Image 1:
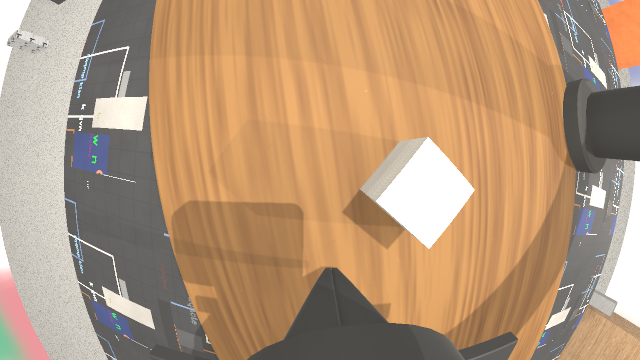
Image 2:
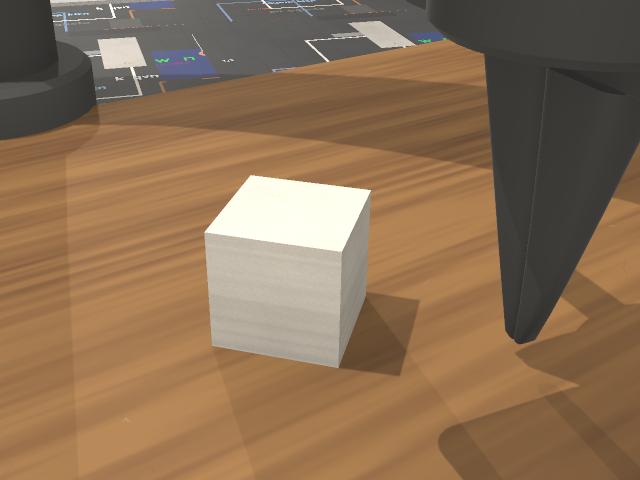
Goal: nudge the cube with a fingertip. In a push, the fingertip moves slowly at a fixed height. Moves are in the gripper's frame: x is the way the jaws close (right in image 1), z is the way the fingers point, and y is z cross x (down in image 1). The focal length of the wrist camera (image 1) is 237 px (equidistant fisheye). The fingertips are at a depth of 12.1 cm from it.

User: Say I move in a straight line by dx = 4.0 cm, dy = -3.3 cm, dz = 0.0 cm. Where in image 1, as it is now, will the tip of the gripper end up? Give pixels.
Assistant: (408, 212)

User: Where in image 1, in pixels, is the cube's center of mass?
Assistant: (414, 189)

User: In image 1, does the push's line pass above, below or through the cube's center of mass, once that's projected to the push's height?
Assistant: Below it

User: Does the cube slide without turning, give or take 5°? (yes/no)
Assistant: no
